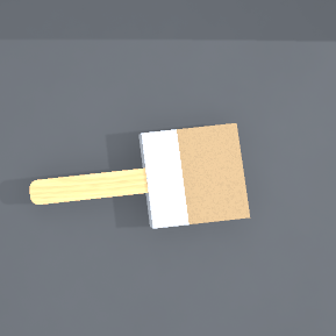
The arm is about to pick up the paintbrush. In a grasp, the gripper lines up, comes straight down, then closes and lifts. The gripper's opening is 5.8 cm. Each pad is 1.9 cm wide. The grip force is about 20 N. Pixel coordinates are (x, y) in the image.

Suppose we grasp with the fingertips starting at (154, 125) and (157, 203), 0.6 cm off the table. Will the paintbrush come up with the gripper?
No
